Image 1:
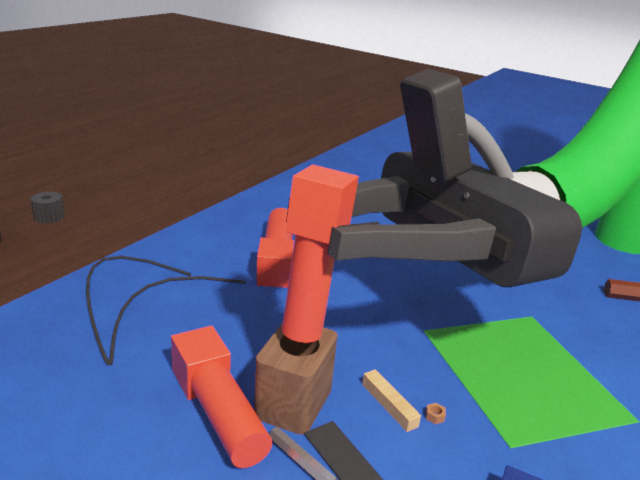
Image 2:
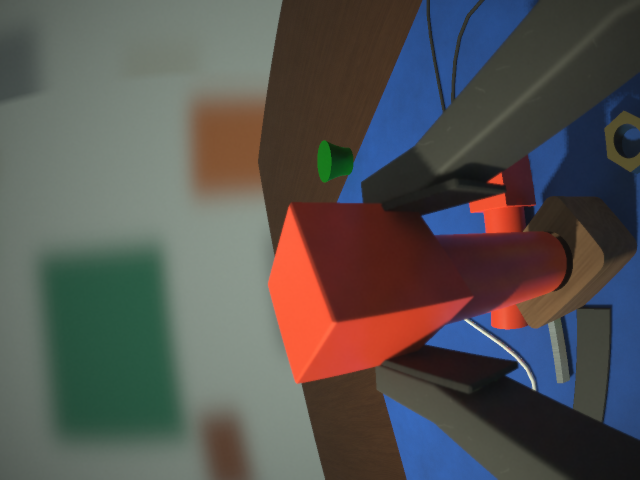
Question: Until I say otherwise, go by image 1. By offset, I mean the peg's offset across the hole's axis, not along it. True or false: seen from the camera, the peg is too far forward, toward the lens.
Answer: False
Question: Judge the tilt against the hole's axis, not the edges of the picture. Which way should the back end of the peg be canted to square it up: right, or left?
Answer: It should be canted left.
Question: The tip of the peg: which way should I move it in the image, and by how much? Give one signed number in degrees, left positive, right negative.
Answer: -4°
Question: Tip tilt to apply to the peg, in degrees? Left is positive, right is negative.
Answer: -4°
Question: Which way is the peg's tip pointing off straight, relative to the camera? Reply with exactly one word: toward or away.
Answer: toward
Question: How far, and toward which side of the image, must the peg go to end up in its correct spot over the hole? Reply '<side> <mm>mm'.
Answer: left 0.8mm
